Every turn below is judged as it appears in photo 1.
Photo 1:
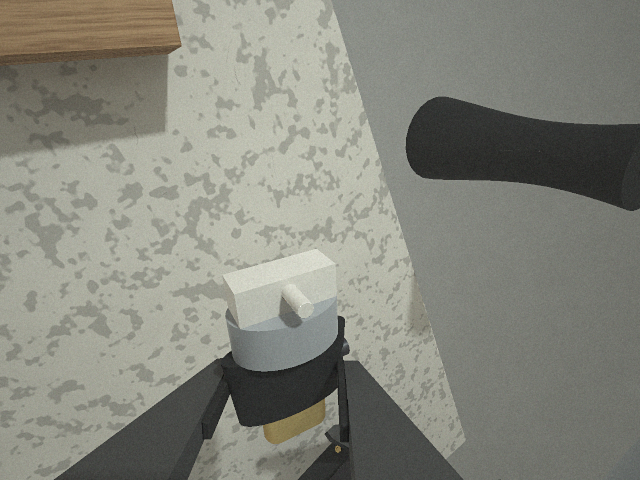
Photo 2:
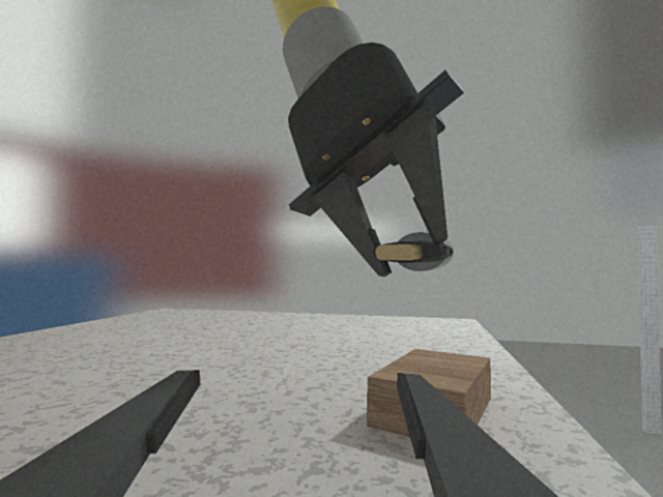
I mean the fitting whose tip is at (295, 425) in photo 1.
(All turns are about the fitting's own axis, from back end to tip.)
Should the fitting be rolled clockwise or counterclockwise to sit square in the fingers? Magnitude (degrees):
clockwise, 29.3°
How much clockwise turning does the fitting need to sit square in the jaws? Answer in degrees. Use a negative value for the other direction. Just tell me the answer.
+29.3
